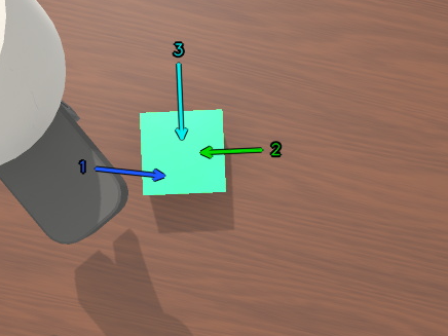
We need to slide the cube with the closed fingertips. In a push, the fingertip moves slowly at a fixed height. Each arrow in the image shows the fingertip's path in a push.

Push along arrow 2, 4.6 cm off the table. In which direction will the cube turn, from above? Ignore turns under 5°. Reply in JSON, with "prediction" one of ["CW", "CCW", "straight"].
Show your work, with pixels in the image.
The push goes from (261, 150) to (202, 152).
In the image, it goes mostly left.
The center of mass is at (183, 154).
The push's line passes through the center of mass.
Pushing left, through the center of mass, slides it with almost no turn.
Answer: {"prediction": "straight"}
